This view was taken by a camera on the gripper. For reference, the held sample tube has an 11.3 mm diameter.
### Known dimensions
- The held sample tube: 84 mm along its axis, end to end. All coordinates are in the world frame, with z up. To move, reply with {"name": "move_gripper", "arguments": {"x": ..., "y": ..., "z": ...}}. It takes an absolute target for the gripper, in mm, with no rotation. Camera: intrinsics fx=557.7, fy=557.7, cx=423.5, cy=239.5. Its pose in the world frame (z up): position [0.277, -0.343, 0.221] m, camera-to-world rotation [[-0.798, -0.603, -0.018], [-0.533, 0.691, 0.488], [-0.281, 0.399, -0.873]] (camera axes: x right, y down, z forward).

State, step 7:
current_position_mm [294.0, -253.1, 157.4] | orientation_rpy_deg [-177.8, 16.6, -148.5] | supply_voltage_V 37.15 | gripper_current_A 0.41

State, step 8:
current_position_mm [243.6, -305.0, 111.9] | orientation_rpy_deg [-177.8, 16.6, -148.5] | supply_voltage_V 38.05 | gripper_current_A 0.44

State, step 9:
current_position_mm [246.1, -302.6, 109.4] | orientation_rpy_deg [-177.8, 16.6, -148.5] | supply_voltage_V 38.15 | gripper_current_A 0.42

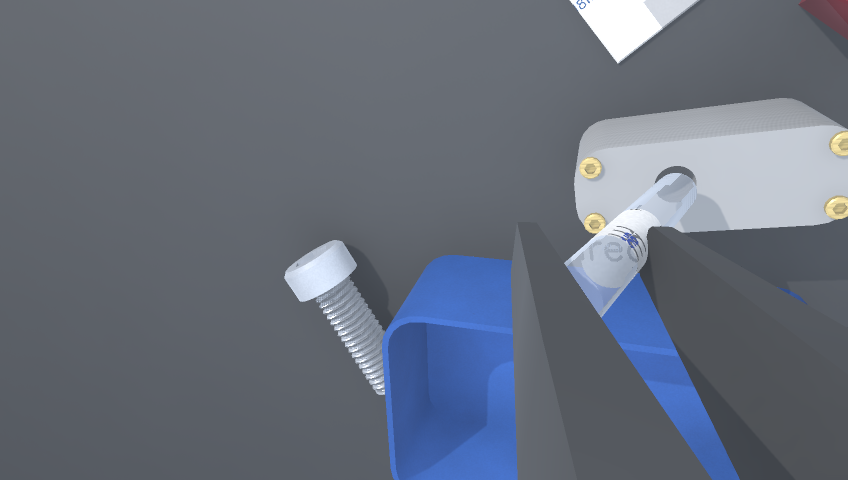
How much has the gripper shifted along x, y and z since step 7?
[-47.9, -49.5, -48.0]
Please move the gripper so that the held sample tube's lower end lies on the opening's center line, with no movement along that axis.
{"name": "move_gripper", "arguments": {"x": 244.3, "y": -302.0, "z": 109.4}}
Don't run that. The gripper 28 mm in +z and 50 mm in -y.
{"name": "move_gripper", "arguments": {"x": 246.1, "y": -352.6, "z": 137.4}}
